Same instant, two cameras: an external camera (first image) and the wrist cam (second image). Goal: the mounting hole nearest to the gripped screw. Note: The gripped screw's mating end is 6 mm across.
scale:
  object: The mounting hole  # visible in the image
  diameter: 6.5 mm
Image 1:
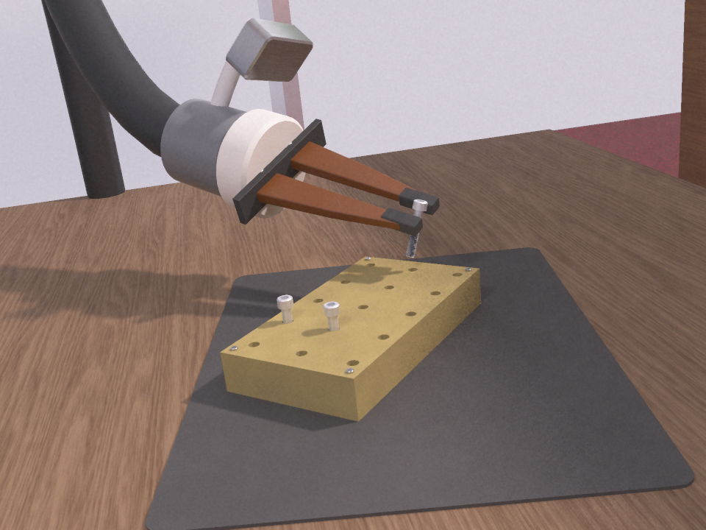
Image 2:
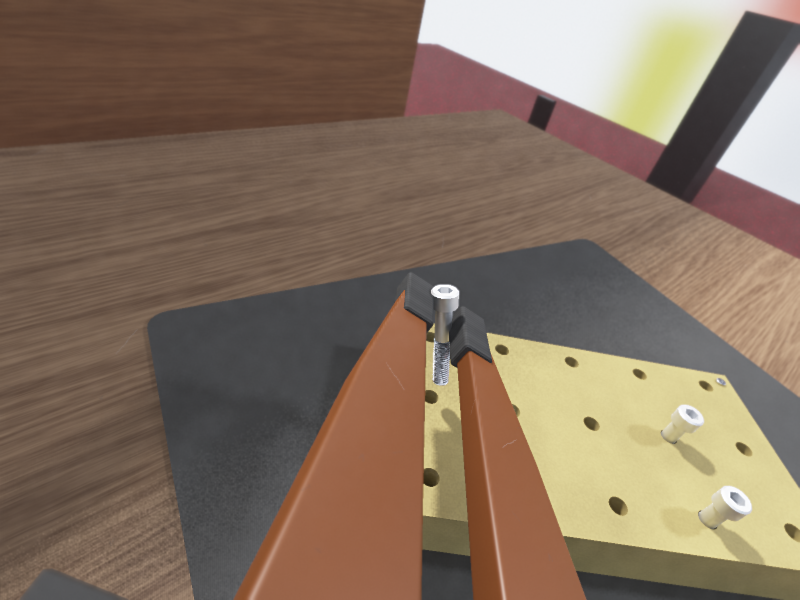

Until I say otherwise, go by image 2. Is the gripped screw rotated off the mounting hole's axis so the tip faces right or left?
right
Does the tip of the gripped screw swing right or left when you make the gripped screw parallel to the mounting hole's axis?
left
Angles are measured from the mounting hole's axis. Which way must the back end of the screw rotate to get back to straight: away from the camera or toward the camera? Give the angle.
Toward the camera, 7°
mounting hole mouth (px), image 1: (412, 269)
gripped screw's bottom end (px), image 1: (410, 256)
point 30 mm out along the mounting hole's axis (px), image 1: (409, 227)
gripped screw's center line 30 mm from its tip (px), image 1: (418, 212)
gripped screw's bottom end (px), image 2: (440, 380)
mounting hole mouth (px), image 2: (430, 396)
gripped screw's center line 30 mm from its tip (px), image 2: (444, 310)
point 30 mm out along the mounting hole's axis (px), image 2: (450, 343)
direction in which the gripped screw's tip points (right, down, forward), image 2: [0.00, 0.88, 0.48]
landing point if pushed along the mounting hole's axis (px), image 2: (434, 397)
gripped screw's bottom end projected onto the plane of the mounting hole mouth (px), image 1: (411, 270)
